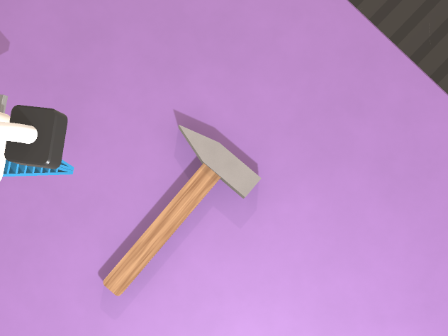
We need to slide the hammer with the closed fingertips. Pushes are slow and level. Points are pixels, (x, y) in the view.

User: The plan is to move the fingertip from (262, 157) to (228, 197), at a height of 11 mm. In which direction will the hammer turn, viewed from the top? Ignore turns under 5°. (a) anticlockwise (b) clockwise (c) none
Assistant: b
